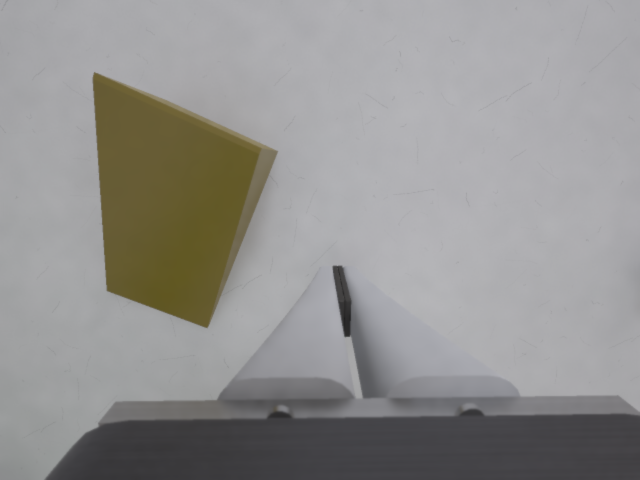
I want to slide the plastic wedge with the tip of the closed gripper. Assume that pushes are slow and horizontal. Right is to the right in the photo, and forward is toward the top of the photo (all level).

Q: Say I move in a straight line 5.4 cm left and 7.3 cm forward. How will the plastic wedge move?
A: It slides, and turns counterclockwise by about 45° (seen from above).

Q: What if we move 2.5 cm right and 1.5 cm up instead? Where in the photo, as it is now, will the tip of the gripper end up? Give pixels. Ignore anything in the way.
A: (396, 293)

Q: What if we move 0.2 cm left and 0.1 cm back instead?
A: (332, 282)

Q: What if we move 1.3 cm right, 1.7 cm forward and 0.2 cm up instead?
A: (366, 246)
